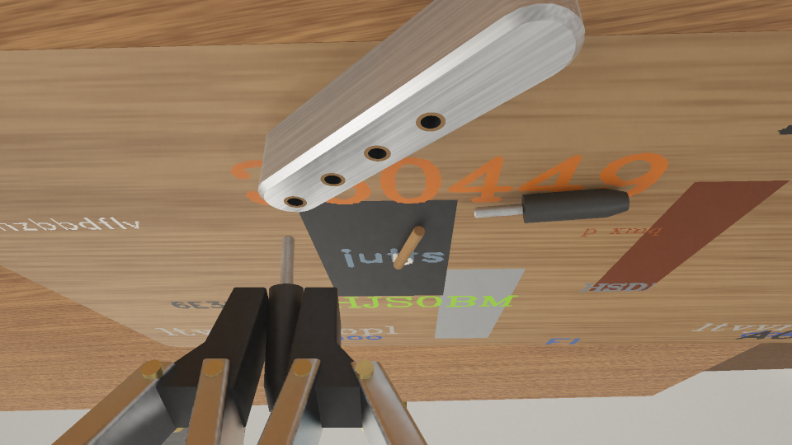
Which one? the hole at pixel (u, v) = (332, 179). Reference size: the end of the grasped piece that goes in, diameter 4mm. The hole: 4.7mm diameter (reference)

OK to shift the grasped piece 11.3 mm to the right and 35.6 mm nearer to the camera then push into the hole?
No. Swing the grasped piece's tail end 4° to the left, pivoting on its tip. Then make that move, and guide it straight in.

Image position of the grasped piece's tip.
(288, 237)

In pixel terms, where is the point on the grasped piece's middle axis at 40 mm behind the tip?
(283, 361)

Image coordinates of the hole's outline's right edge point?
(341, 180)

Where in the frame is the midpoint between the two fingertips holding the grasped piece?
(289, 307)

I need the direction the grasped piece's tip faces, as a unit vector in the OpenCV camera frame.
[-0.07, -0.88, 0.46]

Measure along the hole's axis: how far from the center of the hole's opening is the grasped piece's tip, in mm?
2.1 mm

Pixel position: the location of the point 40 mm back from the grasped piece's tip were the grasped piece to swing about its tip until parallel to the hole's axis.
(274, 361)

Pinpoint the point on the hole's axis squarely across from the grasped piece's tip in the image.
(332, 186)

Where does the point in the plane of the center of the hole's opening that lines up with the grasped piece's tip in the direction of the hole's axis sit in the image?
(289, 231)
